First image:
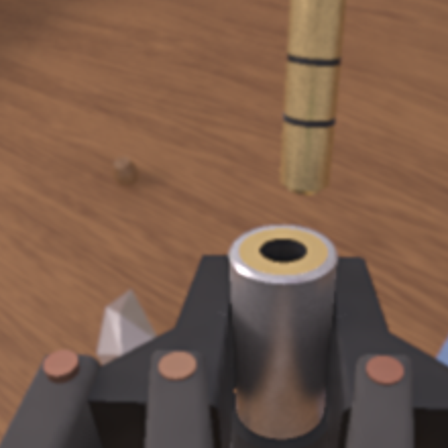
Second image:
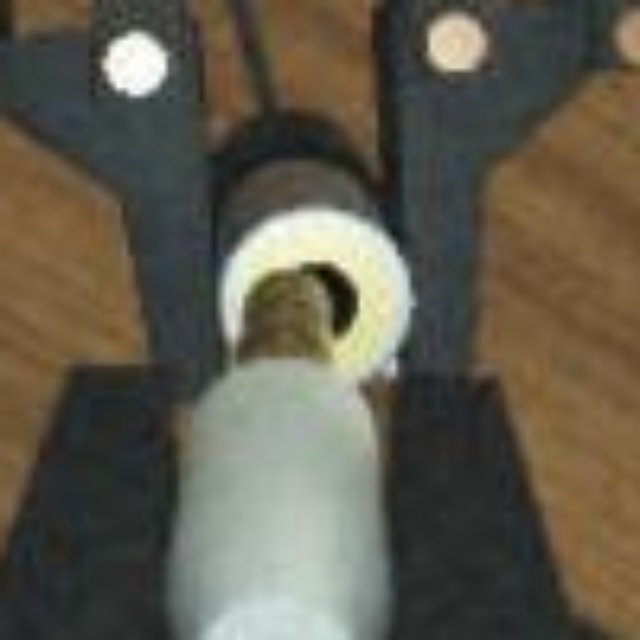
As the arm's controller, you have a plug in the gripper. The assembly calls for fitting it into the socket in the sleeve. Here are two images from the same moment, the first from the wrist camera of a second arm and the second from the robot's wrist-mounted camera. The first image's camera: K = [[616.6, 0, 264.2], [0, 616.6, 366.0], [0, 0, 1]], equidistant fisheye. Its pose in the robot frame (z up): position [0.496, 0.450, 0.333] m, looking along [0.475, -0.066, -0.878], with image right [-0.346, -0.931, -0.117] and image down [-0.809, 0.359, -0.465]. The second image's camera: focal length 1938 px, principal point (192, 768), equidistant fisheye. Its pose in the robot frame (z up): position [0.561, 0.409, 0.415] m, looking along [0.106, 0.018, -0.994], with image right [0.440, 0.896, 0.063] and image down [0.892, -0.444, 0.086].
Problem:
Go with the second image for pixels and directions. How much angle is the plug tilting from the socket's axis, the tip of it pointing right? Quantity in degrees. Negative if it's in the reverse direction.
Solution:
2
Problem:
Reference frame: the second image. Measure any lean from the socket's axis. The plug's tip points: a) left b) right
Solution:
b
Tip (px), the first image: (304, 188)
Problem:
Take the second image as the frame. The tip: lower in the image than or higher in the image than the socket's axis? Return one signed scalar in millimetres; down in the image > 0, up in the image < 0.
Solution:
-1.9
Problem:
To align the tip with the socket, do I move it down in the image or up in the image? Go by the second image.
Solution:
Down
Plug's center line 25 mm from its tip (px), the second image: (283, 418)
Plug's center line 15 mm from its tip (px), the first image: (313, 73)
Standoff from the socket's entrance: 10.8 mm
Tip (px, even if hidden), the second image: (285, 306)
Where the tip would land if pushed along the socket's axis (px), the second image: (281, 279)
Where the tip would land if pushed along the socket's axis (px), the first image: (301, 258)
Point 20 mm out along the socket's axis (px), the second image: (329, 361)
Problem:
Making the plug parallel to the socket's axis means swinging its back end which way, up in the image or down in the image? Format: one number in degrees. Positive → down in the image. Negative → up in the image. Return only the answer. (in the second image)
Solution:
-4
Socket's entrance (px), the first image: (283, 250)
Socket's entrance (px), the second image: (315, 303)
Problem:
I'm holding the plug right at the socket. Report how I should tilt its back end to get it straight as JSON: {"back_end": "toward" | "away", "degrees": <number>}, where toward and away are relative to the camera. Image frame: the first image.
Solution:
{"back_end": "toward", "degrees": 4}
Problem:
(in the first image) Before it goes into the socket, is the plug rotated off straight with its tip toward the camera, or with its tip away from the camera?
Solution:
It's rotated with its tip toward the camera.
